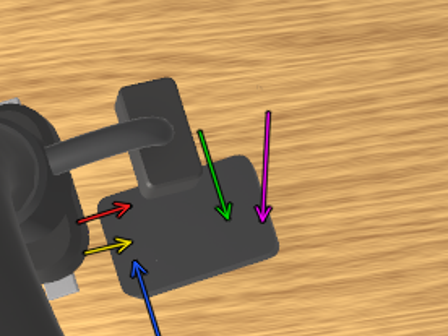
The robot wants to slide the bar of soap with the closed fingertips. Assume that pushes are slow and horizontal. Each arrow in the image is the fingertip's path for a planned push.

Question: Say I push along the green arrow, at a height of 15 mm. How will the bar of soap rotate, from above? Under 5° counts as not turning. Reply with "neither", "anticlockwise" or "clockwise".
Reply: clockwise
